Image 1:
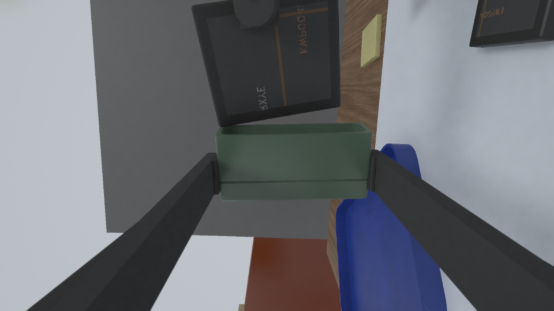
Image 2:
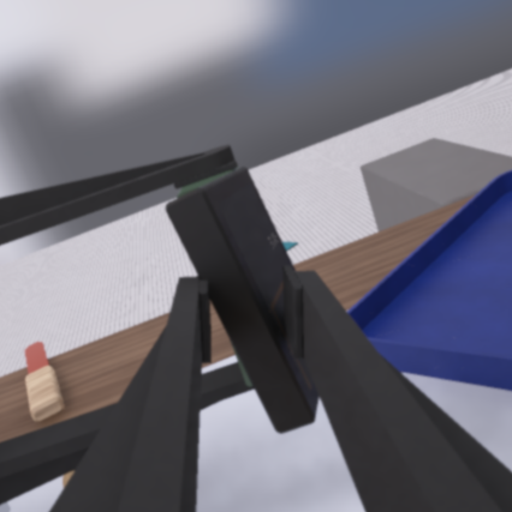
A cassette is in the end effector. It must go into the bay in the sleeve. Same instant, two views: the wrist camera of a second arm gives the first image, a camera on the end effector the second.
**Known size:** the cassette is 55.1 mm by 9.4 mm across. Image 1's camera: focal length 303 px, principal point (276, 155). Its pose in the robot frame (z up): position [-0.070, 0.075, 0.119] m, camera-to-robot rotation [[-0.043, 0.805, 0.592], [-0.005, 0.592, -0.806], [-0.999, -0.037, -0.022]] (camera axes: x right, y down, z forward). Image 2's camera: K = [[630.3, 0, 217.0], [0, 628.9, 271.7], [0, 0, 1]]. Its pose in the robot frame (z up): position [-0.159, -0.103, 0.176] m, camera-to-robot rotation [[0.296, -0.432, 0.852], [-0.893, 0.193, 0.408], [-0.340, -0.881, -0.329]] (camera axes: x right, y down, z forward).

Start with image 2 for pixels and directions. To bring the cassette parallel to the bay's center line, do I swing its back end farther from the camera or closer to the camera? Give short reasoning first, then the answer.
Leading end at (274, 262)
30 mm back along its center line: (255, 292)
If it were straight, that would be at (278, 299)
The difference has a component of 6.7 px closer to the camera
At about 4.03 px/mm, that's 6.7 / 4.03 = 1.7 mm
Its back end leans asin(1.7 / 30) = 3° that way, so its leading end points farther from the camera
Final answer: Farther
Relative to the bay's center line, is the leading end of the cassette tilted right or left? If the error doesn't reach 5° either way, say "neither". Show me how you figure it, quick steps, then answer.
Leading end at (274, 262)
30 mm back along its center line: (255, 292)
If it were straight, that would be at (278, 299)
The difference has a component of 22.2 px left
At about 4.3 px/mm, that's 22.2 / 4.3 = 5.2 mm
Its back end leans asin(5.2 / 30) = 10° that way, so its leading end points right
Final answer: Right
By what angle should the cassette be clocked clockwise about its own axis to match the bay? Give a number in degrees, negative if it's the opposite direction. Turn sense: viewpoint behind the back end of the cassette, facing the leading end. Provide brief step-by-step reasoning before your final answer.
Across its leading end, its midline runs from (232, 174) to (314, 346)
Matched to the bay, that would run from (244, 169) to (302, 349)
So it's rolled about 8° counterclockwise
Final answer: 8
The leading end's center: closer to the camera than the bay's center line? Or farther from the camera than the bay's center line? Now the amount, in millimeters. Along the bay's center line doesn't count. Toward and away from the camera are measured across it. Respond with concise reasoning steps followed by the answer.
Image 2: leading end at (274, 262), bay at (240, 286)
Image 1: leading end at (279, 114), bay at (292, 128)
Let g be the gap along the axis, d the offset away from image 2's camera, and s the offset to the right in image 2
s ≈ 9.5 mm
In image 2 it looks -7.5 mm out along the axis: 0.33 g + 0.94 d - 0.08 s = -7.5
In image 1 it looks 6.7 mm out along the axis: 0.97 g - 0.06 d + 0.25 s = 6.7
Solving: g = 3.9 mm, d = -8.5 mm
Final answer: Closer, 8.5 mm
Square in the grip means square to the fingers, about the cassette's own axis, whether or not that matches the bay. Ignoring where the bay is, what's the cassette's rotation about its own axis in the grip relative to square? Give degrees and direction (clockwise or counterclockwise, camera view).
24° counterclockwise
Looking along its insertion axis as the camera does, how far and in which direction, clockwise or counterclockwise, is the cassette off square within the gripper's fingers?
It's 24° counterclockwise off square in the fingers.
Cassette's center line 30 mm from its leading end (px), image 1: (270, 44)
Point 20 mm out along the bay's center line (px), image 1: (292, 80)
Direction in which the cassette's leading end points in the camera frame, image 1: [0.12, 0.87, 0.47]
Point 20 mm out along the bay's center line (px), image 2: (239, 312)
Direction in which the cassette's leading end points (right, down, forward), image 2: [0.23, -0.25, 0.94]
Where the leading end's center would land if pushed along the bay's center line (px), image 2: (273, 258)
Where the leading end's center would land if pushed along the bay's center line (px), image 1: (279, 122)
